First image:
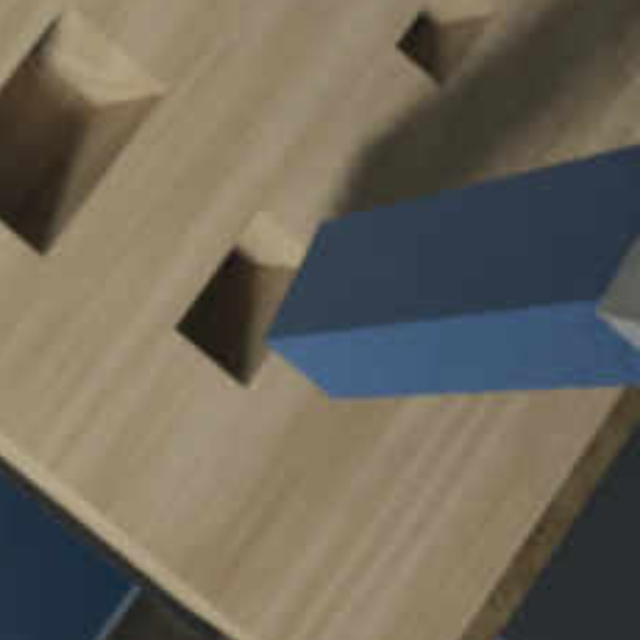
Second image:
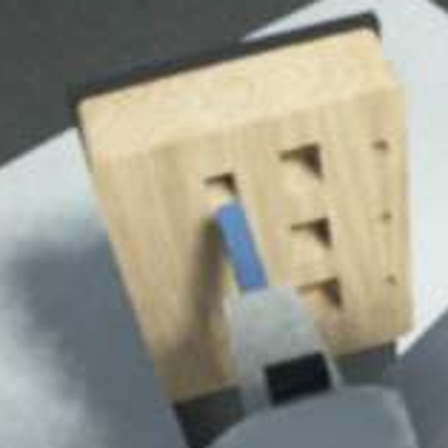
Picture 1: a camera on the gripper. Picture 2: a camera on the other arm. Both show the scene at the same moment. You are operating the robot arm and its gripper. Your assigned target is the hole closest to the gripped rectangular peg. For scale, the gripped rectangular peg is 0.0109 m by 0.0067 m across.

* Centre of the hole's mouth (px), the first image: [252, 298]
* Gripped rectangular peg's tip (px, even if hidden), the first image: [319, 309]
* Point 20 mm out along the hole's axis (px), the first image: [455, 328]
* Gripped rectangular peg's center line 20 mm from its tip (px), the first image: [606, 267]
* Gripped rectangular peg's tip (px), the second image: [229, 212]
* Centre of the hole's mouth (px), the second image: [222, 191]
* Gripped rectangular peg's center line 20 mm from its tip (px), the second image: [251, 280]
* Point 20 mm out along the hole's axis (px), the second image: [240, 246]
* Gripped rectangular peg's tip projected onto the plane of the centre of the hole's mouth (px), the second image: [222, 191]
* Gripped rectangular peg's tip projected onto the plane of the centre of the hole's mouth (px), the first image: [252, 300]

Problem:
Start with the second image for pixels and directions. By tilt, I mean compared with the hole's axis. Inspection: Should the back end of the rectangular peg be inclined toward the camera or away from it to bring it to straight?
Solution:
The back end should be inclined 15° toward the camera.

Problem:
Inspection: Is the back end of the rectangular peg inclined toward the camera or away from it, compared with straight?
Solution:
The back end is inclined 15° away from the camera.

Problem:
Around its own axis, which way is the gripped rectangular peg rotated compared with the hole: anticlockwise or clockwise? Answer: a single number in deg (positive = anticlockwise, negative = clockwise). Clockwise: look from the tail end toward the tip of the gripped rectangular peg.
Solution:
0

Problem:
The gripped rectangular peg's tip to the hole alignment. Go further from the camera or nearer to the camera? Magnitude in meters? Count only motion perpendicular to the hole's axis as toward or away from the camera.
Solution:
Further, 0.0001 m
